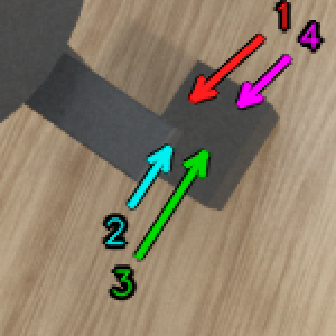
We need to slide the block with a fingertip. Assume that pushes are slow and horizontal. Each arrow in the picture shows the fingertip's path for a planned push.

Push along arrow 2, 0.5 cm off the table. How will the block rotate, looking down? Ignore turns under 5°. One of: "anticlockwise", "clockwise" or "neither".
clockwise
